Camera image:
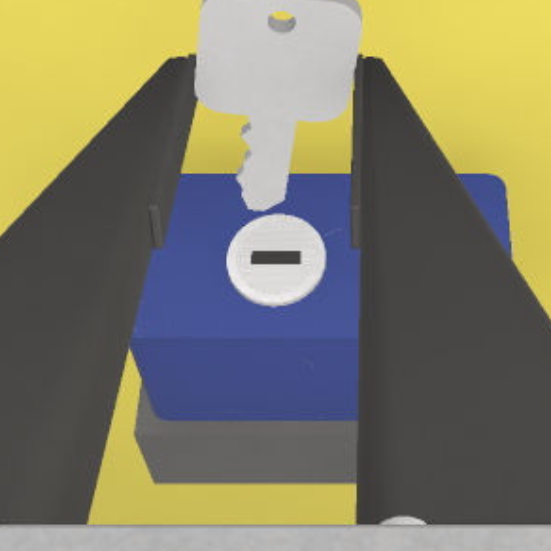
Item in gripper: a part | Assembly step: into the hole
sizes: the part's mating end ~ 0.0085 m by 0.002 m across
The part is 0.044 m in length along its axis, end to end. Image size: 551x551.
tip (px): (256, 205)
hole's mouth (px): (276, 257)
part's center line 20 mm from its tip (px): (268, 115)
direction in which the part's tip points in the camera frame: [-0.15, 0.79, 0.59]
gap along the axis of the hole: 24.4 mm
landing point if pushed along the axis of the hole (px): (267, 277)
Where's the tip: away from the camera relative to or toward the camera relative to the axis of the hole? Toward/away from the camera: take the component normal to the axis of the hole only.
toward
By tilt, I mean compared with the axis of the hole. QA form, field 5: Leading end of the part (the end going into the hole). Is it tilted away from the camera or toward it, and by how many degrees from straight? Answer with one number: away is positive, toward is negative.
-11°
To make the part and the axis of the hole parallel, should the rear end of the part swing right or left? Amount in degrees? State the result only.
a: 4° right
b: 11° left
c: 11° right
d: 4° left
b
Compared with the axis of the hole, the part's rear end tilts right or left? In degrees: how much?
11° right
